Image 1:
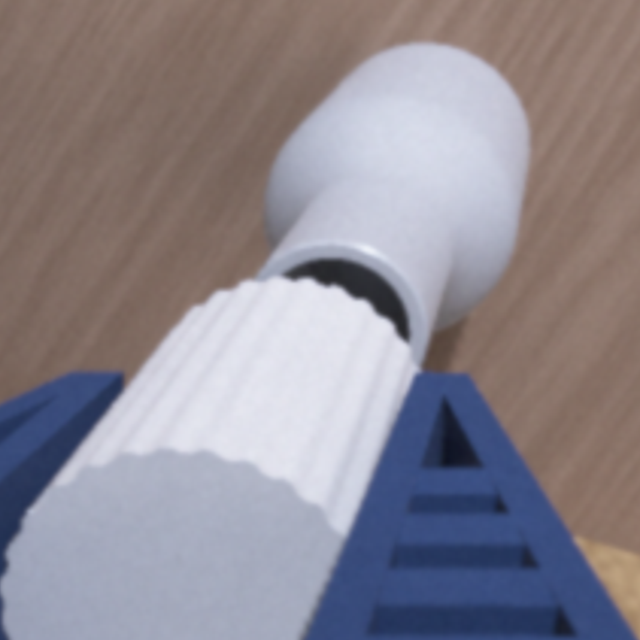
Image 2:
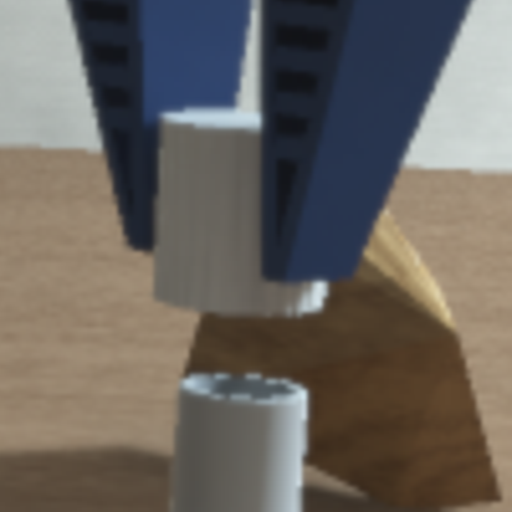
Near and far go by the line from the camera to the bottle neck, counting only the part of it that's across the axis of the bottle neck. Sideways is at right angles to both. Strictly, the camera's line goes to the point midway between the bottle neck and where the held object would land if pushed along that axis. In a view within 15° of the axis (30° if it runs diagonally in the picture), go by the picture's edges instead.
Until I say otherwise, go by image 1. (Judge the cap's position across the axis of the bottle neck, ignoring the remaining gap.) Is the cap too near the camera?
No
